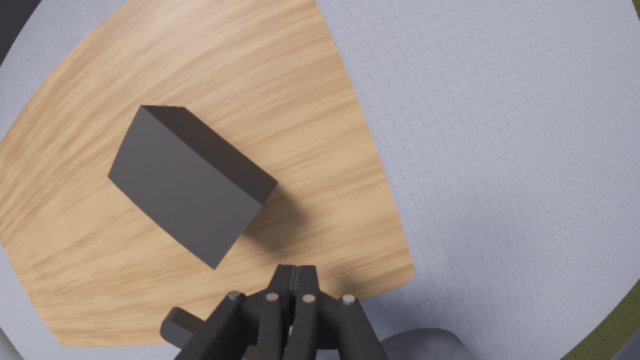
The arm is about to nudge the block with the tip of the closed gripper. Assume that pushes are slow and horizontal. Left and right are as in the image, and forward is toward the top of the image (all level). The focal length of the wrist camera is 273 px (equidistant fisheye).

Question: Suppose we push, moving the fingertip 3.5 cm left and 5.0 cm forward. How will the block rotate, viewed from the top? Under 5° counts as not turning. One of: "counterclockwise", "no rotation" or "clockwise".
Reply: counterclockwise
